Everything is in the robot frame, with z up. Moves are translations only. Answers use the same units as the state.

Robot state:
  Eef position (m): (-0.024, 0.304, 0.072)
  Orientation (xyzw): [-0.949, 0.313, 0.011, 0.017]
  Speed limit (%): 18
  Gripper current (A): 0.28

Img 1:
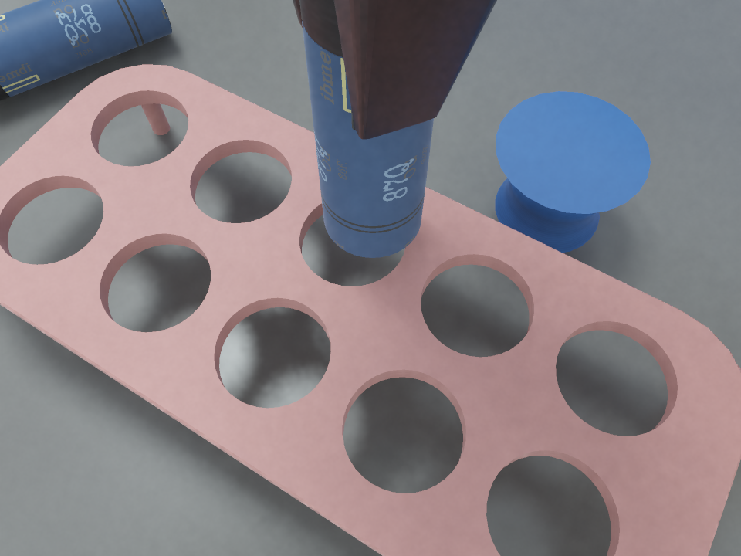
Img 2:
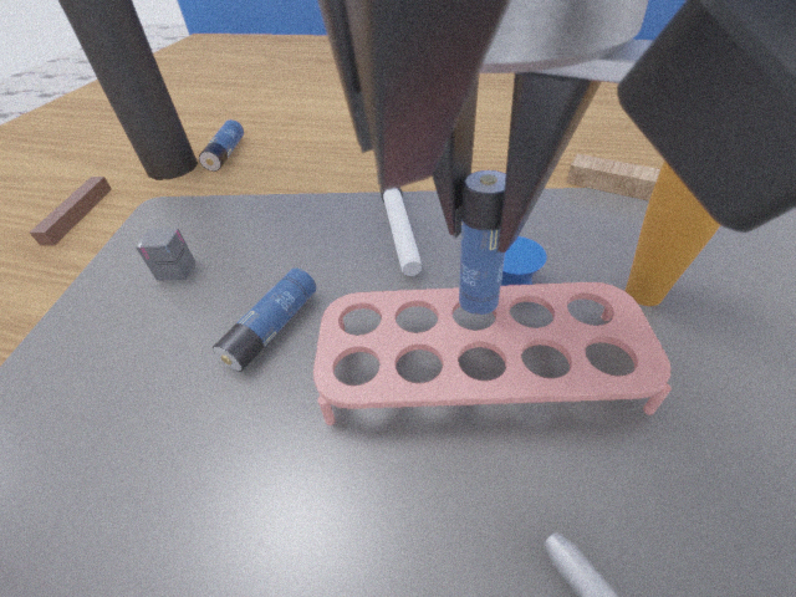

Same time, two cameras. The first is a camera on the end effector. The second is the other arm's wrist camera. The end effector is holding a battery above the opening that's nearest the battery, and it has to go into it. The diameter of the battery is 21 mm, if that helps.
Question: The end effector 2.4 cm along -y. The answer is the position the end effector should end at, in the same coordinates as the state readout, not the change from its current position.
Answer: (-0.024, 0.280, 0.072)
